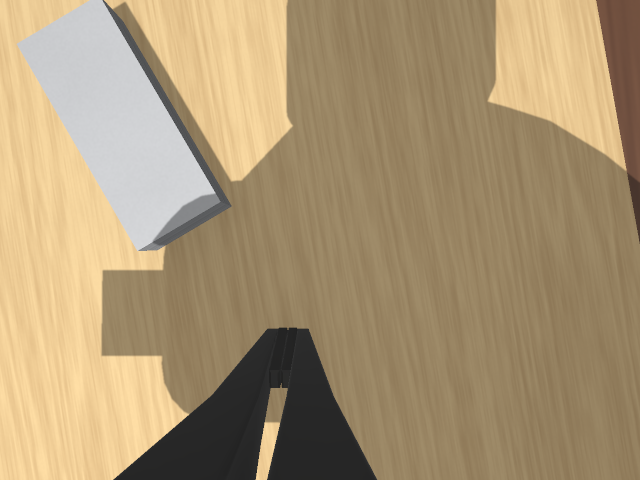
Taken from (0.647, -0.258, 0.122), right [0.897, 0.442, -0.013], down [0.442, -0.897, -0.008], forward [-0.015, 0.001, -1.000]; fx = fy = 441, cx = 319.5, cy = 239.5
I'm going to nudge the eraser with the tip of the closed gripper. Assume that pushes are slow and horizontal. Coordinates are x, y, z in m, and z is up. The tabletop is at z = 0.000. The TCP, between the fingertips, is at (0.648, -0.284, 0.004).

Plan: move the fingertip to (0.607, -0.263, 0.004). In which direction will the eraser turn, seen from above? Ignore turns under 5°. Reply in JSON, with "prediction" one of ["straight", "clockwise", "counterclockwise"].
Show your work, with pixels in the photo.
The push goes from (288, 334) to (183, 196).
In the photo, it goes mostly up.
The center of mass is at (129, 129). Projected to the push's height, it's at (133, 131).
The push's line passes through the center of mass.
Pushing up, through the center of mass, slides it with almost no turn.
Answer: {"prediction": "straight"}

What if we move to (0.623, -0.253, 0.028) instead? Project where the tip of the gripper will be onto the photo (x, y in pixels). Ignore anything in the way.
(234, 175)
